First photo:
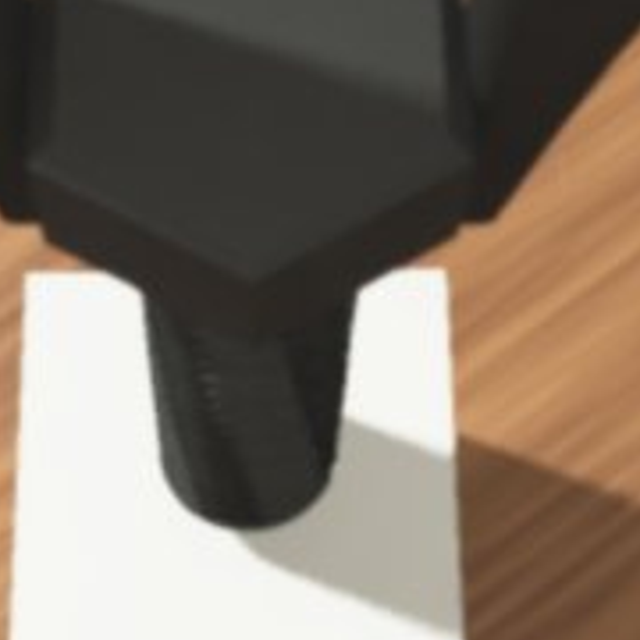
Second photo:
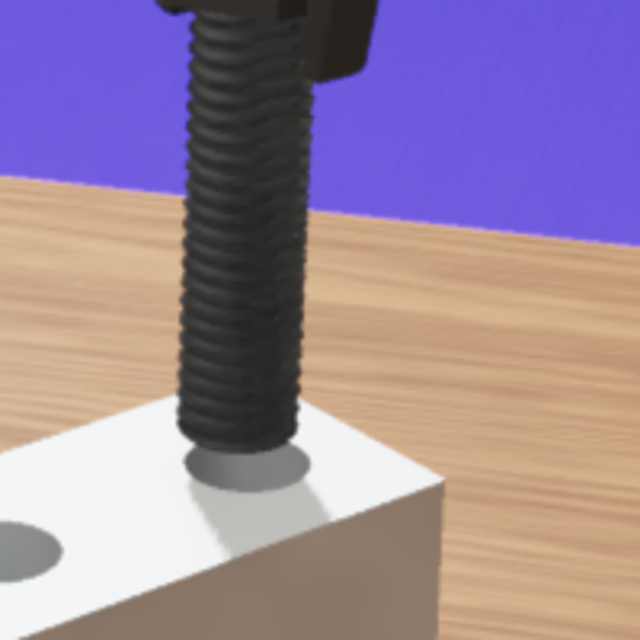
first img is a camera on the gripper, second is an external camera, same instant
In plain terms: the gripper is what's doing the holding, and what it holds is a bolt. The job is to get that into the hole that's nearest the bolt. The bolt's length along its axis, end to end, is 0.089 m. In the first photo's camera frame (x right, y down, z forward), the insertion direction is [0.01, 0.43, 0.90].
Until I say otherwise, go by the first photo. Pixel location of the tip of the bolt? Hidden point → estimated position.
[249, 446]
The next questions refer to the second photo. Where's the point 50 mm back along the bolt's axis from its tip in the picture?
[249, 133]
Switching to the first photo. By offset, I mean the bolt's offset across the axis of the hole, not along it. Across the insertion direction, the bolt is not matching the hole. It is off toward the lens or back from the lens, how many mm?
Toward the lens, 2.4 mm.
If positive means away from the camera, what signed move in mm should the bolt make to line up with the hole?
+2.4 mm
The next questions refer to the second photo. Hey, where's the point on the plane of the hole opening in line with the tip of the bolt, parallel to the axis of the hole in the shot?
[236, 467]
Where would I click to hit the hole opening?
[247, 462]
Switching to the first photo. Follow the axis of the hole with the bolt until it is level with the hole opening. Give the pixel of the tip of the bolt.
[249, 465]
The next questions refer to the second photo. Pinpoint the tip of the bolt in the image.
[236, 428]
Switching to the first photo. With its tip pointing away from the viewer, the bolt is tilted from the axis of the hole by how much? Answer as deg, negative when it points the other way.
-1.0
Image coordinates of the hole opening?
[248, 444]
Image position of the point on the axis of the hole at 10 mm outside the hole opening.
[247, 416]
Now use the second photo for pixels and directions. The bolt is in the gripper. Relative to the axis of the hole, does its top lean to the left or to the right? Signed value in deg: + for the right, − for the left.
1.1
